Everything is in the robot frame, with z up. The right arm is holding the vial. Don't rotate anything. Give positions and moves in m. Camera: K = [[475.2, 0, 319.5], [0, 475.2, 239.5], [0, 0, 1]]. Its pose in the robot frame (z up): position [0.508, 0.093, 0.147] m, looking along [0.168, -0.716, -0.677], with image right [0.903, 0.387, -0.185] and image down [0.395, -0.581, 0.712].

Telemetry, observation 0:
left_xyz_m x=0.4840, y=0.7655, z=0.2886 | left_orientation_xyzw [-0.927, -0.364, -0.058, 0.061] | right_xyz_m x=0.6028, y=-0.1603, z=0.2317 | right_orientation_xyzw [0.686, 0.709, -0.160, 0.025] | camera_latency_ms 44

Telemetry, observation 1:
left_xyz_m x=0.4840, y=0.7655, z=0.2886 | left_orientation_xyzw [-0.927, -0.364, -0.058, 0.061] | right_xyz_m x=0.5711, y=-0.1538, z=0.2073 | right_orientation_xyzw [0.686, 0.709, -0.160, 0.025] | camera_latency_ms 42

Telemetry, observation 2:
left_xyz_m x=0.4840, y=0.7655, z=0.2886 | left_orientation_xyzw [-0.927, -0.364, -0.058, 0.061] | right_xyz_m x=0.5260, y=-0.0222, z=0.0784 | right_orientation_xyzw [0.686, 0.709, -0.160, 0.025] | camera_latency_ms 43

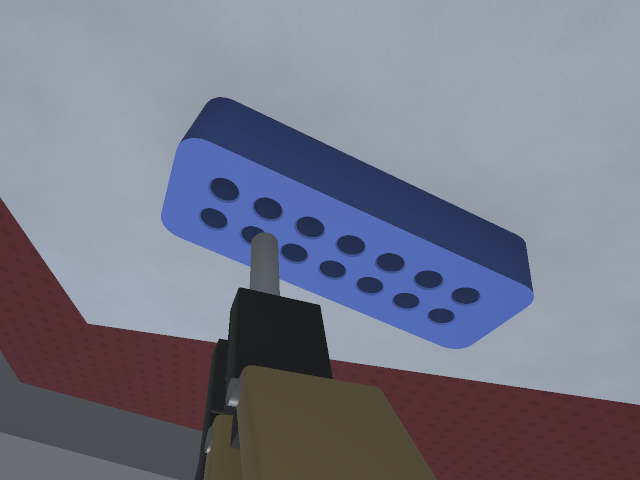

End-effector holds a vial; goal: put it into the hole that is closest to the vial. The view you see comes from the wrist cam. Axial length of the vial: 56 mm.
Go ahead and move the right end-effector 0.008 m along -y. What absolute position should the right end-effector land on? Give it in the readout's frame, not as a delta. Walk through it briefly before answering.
Now at x=0.5260, y=-0.0222, z=0.0784
Move by x=0.0000, y=-0.0080, z=0.0000
x: 0.5260 + 0.0000 = 0.5260
y: -0.0222 - 0.0080 = -0.0302
z: 0.0784 + 0.0000 = 0.0784
Answer: x=0.5260, y=-0.0302, z=0.0784
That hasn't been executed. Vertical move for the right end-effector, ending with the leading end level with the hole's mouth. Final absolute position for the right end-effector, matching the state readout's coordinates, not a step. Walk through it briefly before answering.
Now at x=0.5260, y=-0.0222, z=0.0784
Move by x=0.0000, y=0.0000, z=-0.0129
x: 0.5260 + 0.0000 = 0.5260
y: -0.0222 + 0.0000 = -0.0222
z: 0.0784 - 0.0129 = 0.0655
Answer: x=0.5260, y=-0.0222, z=0.0655
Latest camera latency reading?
43 ms
